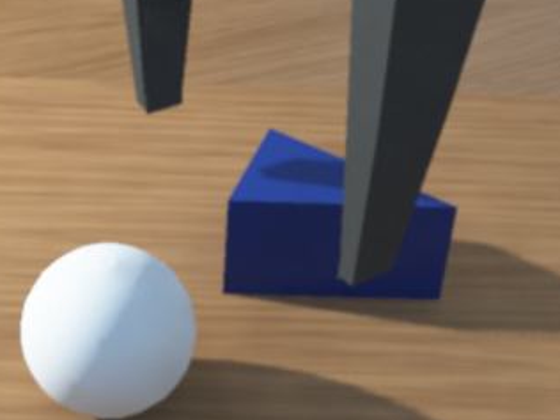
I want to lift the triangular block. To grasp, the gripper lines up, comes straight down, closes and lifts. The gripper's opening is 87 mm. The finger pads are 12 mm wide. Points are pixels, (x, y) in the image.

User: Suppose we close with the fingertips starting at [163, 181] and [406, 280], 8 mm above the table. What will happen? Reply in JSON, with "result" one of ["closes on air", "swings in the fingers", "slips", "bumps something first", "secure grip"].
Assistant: {"result": "bumps something first"}
